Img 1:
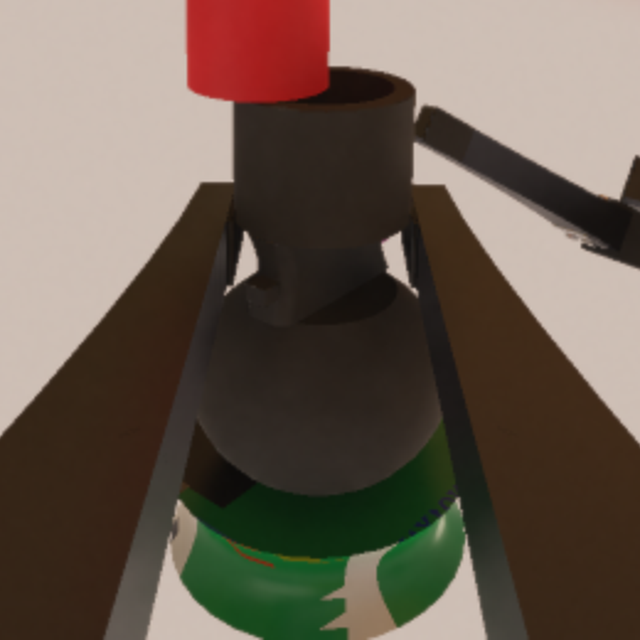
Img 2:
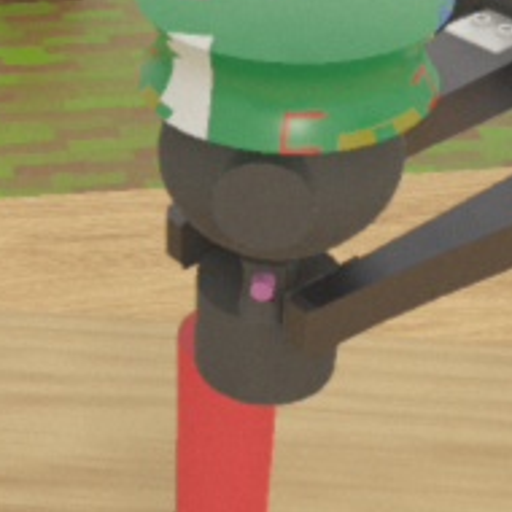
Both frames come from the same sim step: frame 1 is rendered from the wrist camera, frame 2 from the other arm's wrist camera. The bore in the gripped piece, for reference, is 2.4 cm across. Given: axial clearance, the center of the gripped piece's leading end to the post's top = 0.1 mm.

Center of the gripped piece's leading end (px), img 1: (324, 85)
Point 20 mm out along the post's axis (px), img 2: (233, 263)
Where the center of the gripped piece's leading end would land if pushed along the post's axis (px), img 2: (264, 359)
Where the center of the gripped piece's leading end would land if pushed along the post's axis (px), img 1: (324, 84)
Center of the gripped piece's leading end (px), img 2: (264, 359)
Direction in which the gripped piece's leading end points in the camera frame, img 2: [0.02, 0.74, 0.67]
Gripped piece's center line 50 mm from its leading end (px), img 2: (279, 162)
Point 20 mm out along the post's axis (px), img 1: (258, 195)
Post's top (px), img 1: (258, 83)
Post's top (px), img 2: (229, 335)
